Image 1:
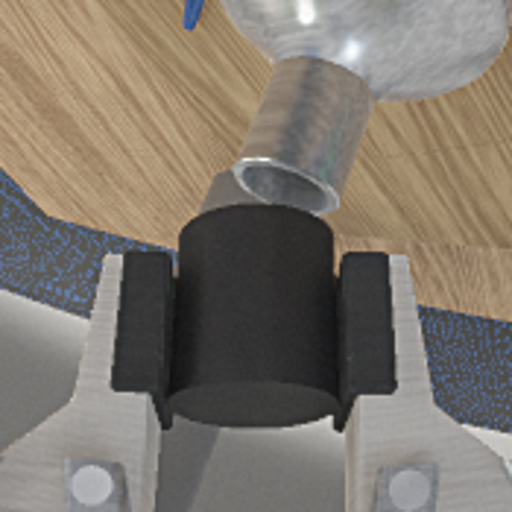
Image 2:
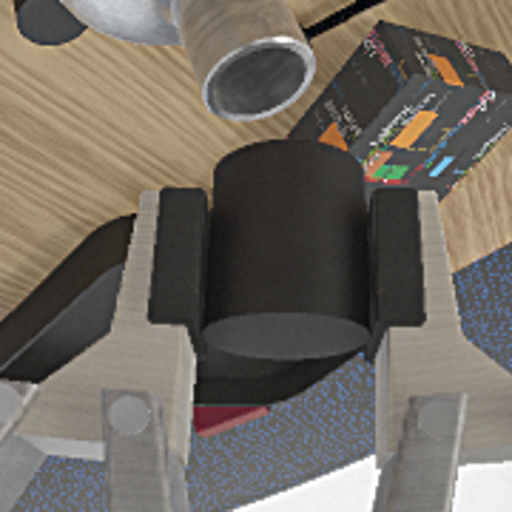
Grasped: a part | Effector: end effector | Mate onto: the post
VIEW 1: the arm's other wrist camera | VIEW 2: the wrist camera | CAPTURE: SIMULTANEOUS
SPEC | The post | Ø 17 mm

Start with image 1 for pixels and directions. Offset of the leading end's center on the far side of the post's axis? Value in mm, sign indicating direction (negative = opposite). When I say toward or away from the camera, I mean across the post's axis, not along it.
-7.3

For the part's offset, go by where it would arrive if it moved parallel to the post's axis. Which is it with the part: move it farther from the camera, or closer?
Move it farther from the camera, 7.3 mm.

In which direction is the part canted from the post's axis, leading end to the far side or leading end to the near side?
far side

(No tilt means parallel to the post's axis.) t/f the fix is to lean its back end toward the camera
false

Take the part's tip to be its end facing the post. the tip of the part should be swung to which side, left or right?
right

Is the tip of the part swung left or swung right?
It's swung left.
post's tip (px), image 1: [284, 189]
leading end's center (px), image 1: [256, 240]
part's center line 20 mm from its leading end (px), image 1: [253, 378]
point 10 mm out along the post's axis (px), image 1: [261, 248]
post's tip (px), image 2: [260, 82]
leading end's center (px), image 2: [289, 175]
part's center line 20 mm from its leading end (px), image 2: [286, 309]
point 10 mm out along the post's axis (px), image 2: [284, 135]
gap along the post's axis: 11.7 mm
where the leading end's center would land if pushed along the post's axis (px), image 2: [263, 114]
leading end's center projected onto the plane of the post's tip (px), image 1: [285, 168]

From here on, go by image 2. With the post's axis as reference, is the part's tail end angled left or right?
left
